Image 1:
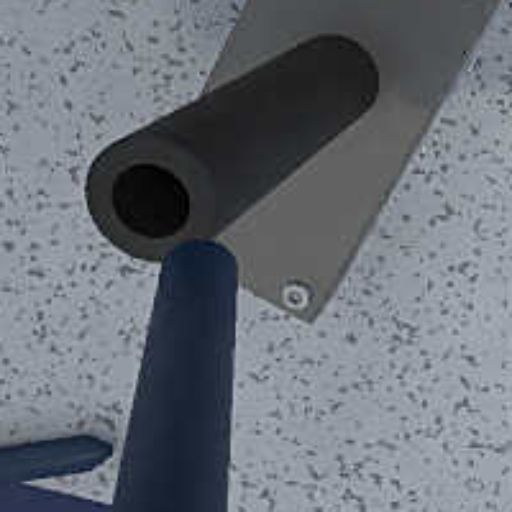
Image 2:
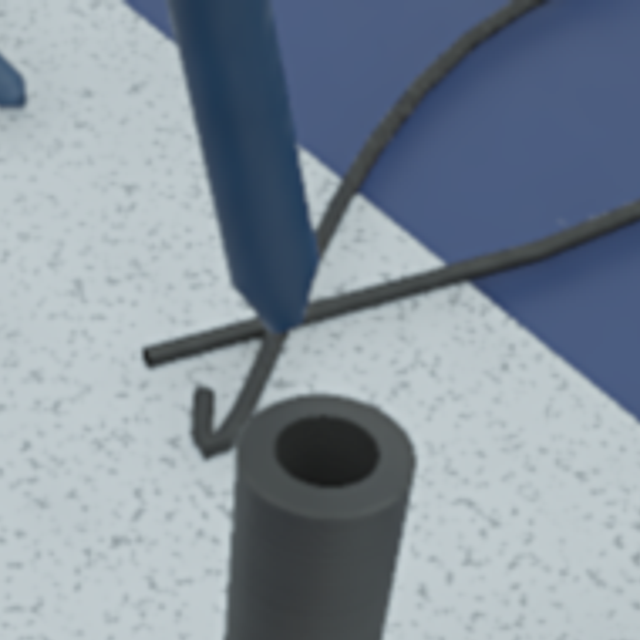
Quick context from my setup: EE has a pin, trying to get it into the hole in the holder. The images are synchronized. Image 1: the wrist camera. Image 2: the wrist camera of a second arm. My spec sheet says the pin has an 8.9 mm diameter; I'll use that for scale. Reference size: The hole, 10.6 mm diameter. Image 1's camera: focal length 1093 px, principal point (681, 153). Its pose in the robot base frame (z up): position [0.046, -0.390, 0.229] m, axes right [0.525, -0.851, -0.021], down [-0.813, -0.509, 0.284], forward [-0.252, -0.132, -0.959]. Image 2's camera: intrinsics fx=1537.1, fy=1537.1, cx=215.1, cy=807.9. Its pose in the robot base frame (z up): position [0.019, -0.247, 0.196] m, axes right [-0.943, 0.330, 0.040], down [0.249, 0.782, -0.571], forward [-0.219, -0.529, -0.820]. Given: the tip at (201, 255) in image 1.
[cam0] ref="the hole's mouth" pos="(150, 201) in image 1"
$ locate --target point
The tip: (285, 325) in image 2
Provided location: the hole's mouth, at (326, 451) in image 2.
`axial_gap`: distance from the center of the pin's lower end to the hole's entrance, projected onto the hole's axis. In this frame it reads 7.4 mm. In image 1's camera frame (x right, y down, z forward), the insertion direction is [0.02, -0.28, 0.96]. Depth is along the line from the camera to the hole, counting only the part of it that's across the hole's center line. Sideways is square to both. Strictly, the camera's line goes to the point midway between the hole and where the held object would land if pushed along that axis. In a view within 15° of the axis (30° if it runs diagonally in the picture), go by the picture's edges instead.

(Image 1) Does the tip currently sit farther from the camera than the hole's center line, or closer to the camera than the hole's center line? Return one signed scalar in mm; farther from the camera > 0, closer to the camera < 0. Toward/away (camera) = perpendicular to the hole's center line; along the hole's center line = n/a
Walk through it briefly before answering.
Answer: Image 1: tip at (201, 255), hole at (150, 201)
Image 2: tip at (285, 325), hole at (326, 451)
Let g be the gap along the axis, d the offset away from image 1's camera, and s the offset downward in image 1
s ≈ 9.5 mm
In image 1 it looks -0.6 mm out along the axis: 0.54 g + 0.84 d - 0.05 s = -0.6
In image 2 it looks 11.6 mm out along the axis: 0.75 g + 0.05 d + 0.66 s = 11.6
Solving: g = 7.4 mm, d = -4.9 mm
Answer: -4.9
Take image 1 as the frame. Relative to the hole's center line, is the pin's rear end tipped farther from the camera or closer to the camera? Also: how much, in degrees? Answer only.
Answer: 16 deg closer
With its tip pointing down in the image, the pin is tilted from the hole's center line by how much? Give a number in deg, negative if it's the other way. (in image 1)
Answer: -14
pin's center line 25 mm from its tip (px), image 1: (190, 343)
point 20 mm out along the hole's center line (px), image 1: (67, 257)
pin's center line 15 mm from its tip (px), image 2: (254, 172)
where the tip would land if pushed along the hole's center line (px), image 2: (280, 384)
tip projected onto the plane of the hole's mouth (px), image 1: (225, 235)
